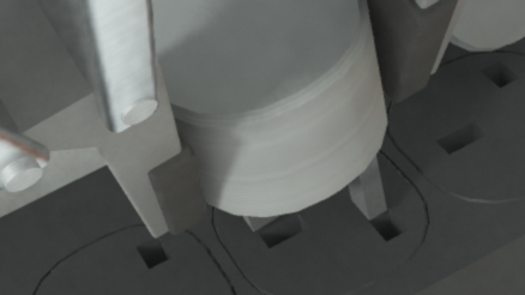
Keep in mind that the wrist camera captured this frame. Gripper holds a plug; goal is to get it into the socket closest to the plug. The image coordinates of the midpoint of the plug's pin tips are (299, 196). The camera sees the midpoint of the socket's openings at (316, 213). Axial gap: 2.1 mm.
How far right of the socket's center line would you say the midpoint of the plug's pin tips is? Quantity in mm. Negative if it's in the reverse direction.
-3

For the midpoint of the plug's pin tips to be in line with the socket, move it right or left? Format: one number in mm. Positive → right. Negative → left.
3

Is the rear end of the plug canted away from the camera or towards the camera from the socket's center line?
Towards

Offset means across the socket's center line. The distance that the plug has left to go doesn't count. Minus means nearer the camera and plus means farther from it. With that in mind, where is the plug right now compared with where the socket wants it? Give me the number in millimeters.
+4 mm

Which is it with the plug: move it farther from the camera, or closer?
Move it closer to the camera, 4 mm.

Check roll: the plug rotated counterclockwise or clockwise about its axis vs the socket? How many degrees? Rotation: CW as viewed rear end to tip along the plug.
Counterclockwise, 1°

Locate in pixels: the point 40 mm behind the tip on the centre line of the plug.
(250, 44)

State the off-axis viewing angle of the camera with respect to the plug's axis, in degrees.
40°

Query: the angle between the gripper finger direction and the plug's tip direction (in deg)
24°

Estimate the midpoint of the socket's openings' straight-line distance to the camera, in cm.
18.8 cm

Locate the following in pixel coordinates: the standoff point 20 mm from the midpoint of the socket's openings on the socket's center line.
(299, 137)

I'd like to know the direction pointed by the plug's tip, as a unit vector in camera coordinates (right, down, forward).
[0.22, 0.51, 0.83]

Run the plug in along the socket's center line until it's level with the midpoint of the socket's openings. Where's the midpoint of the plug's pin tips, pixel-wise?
(300, 204)
